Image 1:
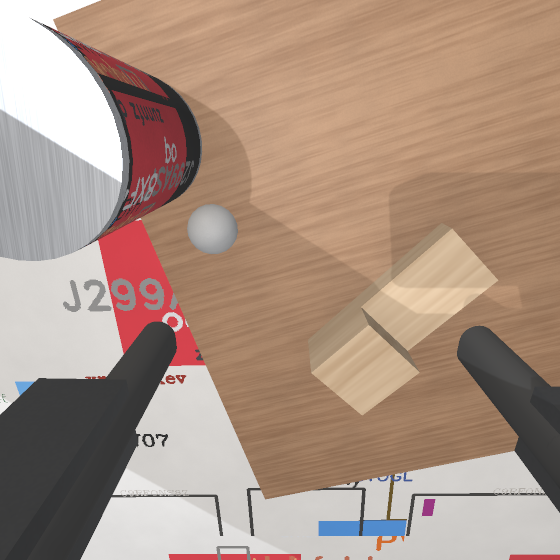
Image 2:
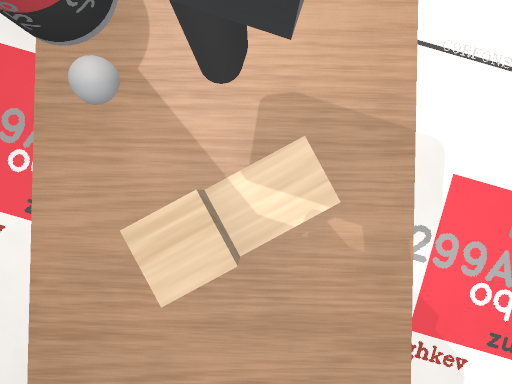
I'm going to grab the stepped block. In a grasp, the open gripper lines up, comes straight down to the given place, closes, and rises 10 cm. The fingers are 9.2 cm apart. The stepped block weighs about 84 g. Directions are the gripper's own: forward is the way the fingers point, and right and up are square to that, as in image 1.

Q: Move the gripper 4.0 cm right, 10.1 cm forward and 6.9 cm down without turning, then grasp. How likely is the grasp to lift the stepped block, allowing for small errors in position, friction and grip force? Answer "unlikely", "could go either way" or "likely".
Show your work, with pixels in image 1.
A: Open fingertips: (291, 351) and (430, 353)
Their height above the table: 2.1 cm
Way in: clear.
The fingers overlap it by 1.9 cm from their tips.
Width at the pads: 6.5 cm
Once gripped, the pads press on it head-on.
Weight: about 84 g
Center of mass: (383, 330), 2.0 cm horizontally from the middle of where it's gripped
The pads can hold that.
Answer: likely
